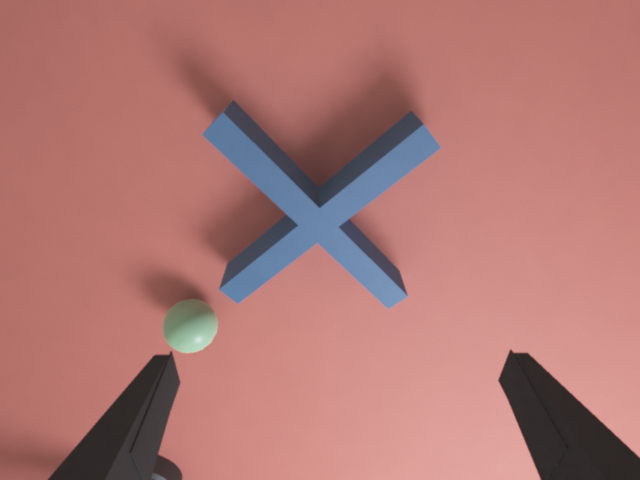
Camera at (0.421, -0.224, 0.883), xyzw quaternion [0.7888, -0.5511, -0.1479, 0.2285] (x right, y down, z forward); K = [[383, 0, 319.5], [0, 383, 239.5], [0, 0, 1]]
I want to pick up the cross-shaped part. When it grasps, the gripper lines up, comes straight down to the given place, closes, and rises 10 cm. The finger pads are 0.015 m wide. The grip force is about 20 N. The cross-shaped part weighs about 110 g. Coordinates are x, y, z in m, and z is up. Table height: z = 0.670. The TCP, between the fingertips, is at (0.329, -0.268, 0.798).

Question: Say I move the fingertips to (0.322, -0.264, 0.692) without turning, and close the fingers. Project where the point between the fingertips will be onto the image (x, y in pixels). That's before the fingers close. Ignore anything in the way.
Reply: (318, 224)

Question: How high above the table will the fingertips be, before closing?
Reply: 0.022 m

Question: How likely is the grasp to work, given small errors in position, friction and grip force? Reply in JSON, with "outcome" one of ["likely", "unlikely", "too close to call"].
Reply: {"outcome": "likely"}

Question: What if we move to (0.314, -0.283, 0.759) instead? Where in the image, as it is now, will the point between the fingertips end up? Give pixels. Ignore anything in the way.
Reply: (355, 326)

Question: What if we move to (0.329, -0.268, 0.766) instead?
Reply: (336, 301)

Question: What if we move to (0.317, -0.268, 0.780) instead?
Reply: (326, 349)
